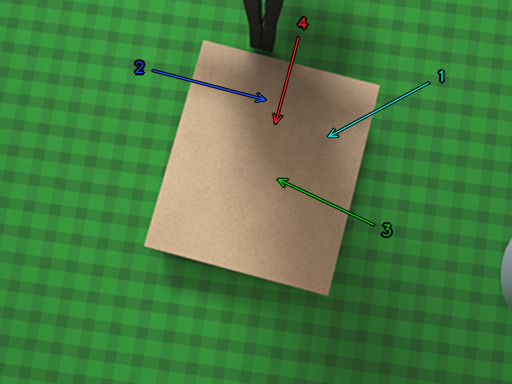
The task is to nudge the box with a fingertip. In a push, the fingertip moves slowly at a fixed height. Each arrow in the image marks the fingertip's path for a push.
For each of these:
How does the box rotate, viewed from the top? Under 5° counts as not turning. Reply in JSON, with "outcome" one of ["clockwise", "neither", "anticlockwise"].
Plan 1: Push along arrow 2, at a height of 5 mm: {"outcome": "clockwise"}
